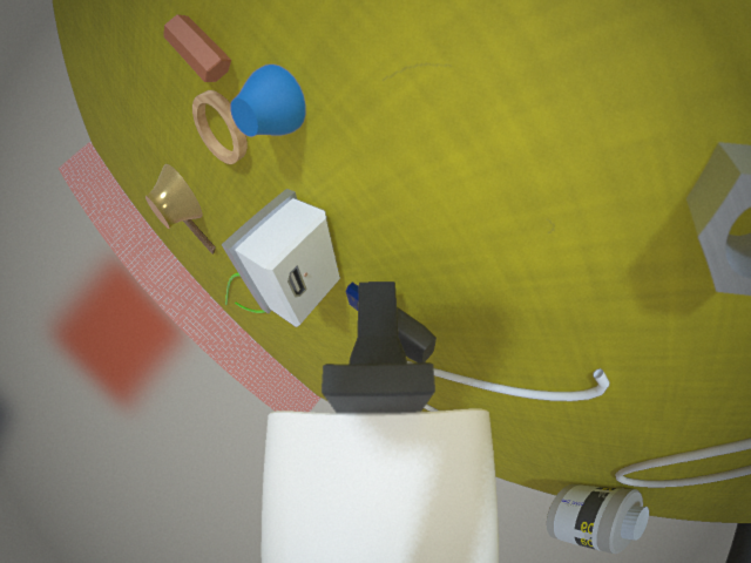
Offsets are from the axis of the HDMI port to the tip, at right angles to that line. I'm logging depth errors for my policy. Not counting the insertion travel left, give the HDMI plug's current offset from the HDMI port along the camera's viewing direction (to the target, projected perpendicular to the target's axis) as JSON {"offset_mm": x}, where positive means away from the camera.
{"offset_mm": 16.2}

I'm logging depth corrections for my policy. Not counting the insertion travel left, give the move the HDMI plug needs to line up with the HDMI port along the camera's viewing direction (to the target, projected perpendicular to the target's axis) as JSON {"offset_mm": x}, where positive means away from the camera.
{"offset_mm": -16.2}

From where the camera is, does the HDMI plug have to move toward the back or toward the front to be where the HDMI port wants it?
front

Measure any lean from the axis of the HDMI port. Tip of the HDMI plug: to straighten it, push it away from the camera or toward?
Toward

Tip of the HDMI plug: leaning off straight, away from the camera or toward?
Away

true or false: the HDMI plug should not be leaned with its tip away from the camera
true

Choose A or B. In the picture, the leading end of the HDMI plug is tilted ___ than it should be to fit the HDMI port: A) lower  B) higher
B

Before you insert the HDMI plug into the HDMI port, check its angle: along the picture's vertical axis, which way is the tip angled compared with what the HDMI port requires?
Up

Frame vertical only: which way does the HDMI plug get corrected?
Toward the bottom
